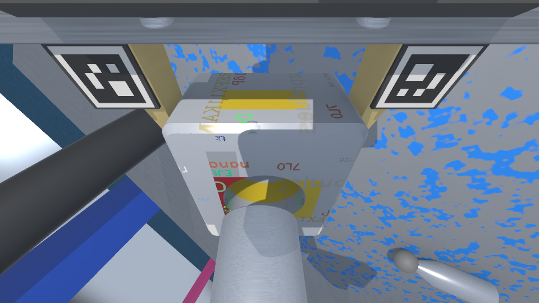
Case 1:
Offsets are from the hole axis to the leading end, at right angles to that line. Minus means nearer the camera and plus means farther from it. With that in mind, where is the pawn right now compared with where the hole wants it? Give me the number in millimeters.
+3.9 mm

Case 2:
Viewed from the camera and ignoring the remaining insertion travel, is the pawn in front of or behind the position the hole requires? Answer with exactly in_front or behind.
behind

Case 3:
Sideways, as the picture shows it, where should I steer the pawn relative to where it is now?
Further right

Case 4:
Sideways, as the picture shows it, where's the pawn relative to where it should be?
Too far left
